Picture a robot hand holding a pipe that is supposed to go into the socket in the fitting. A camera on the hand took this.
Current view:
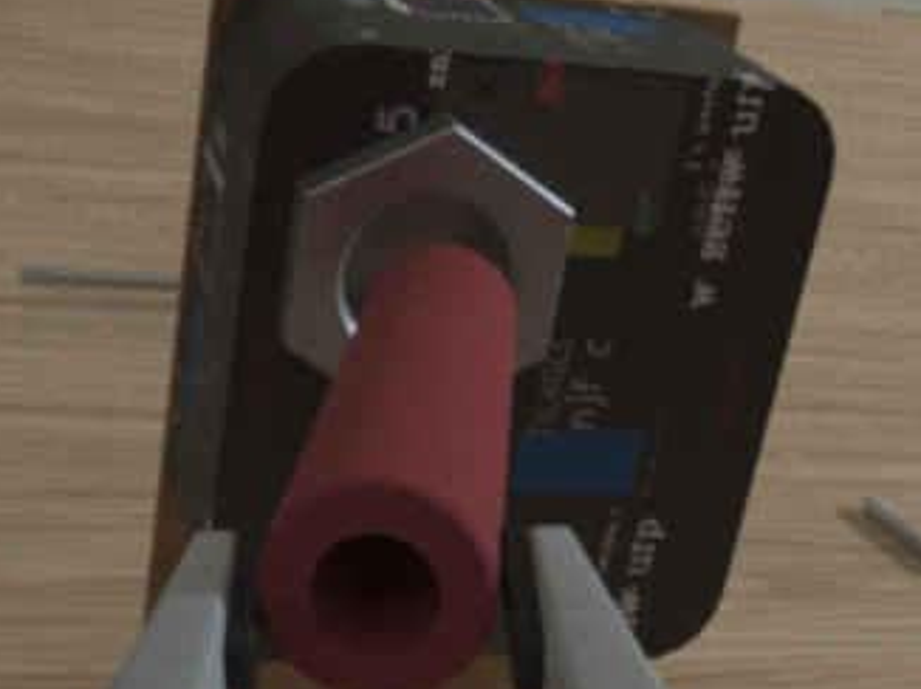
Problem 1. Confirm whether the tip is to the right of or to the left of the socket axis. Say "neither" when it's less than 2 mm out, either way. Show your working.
Tip at [441, 317], socket at [430, 280]
Gap along the axis ≈ 6.8 mm
Pushed straight in, it lands at [427, 297]
Its miss has a component of 2.4 px to the left
Scale that way ≈ 7.72 px/mm
Offset = 2.4 / 7.72 = 0.3 mm
Answer: neither
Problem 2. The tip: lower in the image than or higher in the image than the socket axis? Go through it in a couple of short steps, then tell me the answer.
Tip at [441, 317], socket at [430, 280]
Gap along the axis ≈ 6.8 mm
Pushed straight in, it lands at [427, 297]
Its miss has a component of 16.3 px toward the bottom of the picture
Scale that way ≈ 7.33 px/mm
Offset = 16.3 / 7.33 = 2.2 mm
Answer: lower
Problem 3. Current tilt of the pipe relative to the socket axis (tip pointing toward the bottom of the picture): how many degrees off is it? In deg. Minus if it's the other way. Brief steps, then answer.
Tip at [441, 317]
50 mm back along its center line: [409, 449]
If it were straight, that would be at [571, 518]
The difference has a component of 72.0 px toward the top of the picture
At about 9.14 px/mm, that's 72.0 / 9.14 = 7.9 mm
Its rear end leans asin(7.9 / 50) = 9° that way, so its tip points toward the bottom of the picture
Answer: 9
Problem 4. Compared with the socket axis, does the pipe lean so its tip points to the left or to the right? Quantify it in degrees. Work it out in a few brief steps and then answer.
Tip at [441, 317]
50 mm back along its center line: [409, 449]
If it were straight, that would be at [571, 518]
The difference has a component of 156.1 px to the left
At about 10.11 px/mm, that's 156.1 / 10.11 = 15.4 mm
Its rear end leans asin(15.4 / 50) = 18° that way, so its tip points to the right
Answer: right, 18°
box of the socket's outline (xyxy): [344, 197, 514, 359]
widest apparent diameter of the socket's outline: 175 px
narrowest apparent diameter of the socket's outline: 156 px
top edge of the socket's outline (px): [431, 197]
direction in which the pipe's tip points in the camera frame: [0.09, -0.27, 0.96]
